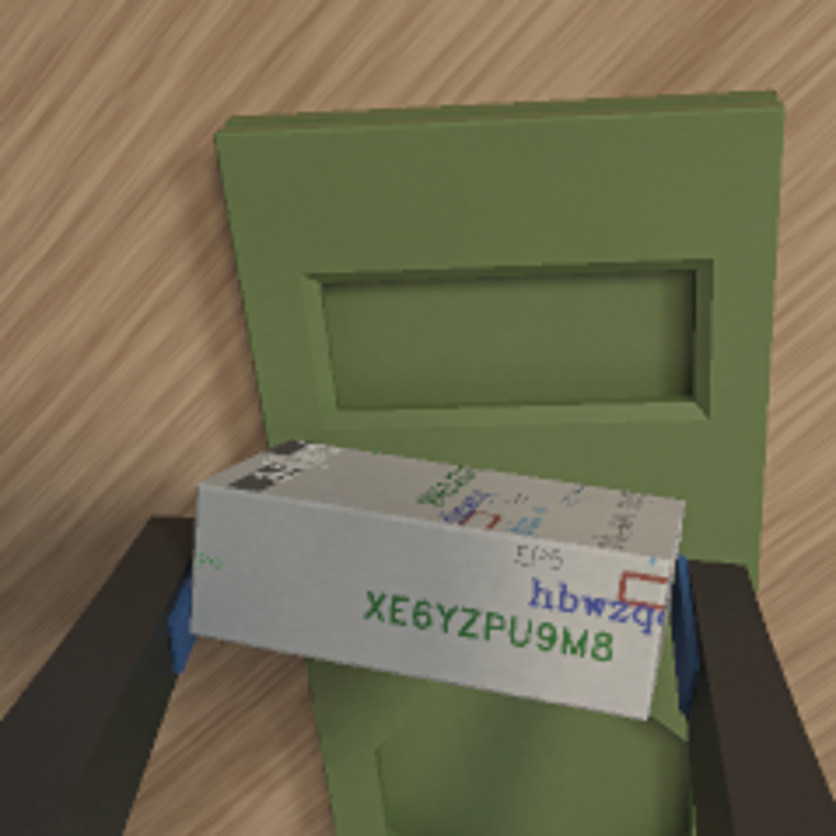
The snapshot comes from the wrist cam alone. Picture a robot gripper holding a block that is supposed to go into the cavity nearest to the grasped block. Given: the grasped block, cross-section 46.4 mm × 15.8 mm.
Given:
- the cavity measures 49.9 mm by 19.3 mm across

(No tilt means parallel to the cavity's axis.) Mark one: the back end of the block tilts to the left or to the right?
left
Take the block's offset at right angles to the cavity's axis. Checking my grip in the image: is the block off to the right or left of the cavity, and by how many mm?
Left, 1 mm
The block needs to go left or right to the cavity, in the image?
Right
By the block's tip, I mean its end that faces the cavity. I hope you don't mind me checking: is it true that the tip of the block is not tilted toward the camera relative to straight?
Yes
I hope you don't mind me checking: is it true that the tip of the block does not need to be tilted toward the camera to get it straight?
No
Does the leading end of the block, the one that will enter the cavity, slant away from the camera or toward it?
away
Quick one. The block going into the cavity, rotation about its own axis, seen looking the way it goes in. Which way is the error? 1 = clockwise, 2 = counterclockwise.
1
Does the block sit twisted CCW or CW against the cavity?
It sits twisted 7° CW.
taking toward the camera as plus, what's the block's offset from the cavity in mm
-10 mm
